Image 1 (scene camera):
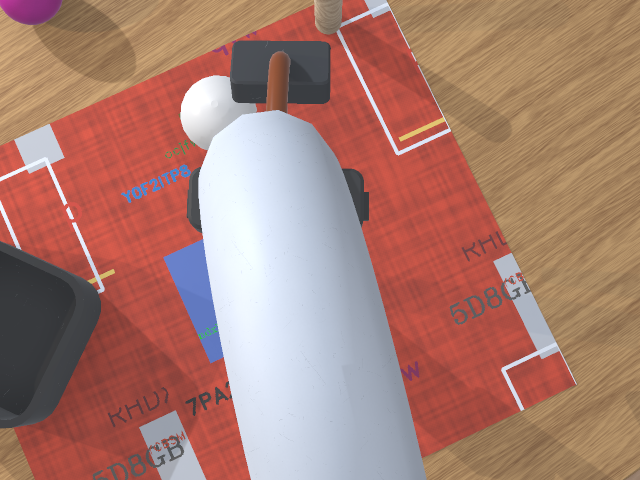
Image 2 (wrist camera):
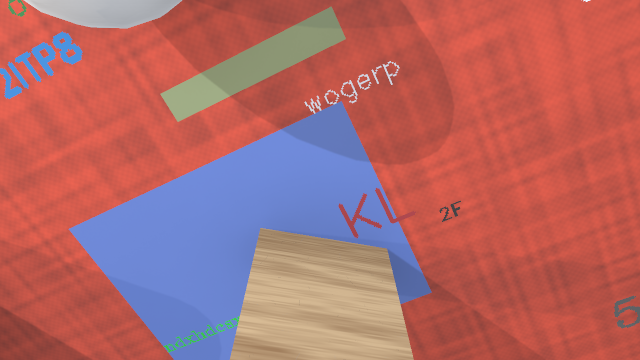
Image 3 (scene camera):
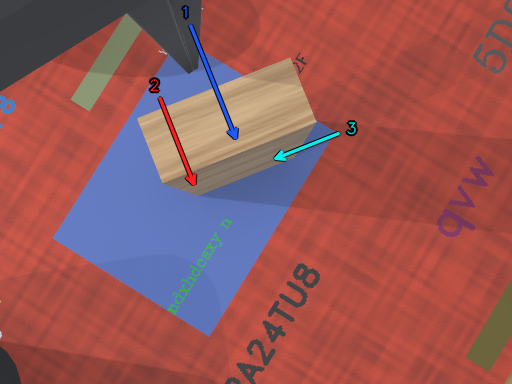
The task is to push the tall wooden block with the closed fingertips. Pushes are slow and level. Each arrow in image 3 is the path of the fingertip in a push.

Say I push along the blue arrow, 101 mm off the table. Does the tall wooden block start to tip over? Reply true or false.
true
